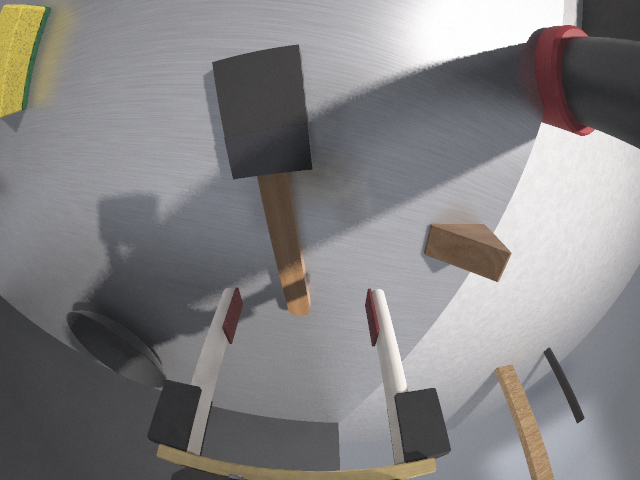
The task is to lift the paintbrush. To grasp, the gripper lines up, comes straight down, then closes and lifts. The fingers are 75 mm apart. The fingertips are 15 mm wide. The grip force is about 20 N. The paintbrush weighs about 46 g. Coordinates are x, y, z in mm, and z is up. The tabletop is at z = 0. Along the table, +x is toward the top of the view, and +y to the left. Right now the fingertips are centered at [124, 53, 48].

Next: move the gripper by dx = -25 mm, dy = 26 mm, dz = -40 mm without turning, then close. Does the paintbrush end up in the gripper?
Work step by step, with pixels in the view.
Open fingertips: [228, 281] and [320, 283]
Their height above the table: 8 mm
Way in: clear.
The fingers overlap it by 4 mm from their tips.
Width at the pads: 18 mm
Once gripped, the pads press on it head-on.
Weight: about 46 g
Center of mass: [274, 177], 84 mm horizontally from the middle of where it's gripped
The pads can hold that.
Answer: Yes.

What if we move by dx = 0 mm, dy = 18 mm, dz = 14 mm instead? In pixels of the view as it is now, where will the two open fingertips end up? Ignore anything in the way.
[207, 311] and [337, 316]

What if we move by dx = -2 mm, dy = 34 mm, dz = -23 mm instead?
[205, 271] and [310, 273]
